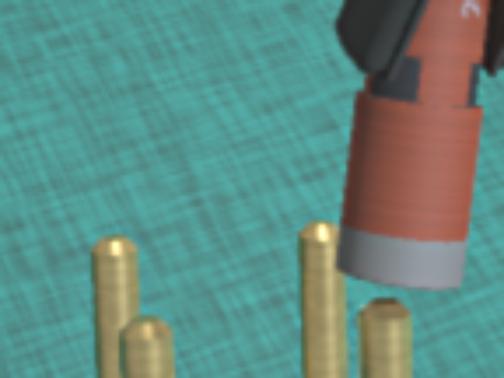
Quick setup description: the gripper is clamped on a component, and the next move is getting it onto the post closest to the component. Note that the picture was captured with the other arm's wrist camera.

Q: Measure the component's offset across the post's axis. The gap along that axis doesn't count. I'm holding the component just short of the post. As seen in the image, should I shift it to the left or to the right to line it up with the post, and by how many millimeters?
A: To the left, 2 mm
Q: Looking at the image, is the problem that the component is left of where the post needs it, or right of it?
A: It's right of it.
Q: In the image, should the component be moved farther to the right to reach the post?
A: No
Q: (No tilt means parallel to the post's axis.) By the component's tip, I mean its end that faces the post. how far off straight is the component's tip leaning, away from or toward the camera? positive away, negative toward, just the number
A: -5.9°
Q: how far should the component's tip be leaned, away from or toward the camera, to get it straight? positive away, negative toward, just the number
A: +5.9°
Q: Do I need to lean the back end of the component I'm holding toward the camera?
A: Yes.
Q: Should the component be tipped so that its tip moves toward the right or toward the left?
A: Its tip should move toward the right.
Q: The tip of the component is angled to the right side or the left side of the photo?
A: It is angled to the left side.
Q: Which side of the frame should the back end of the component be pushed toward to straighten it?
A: Left
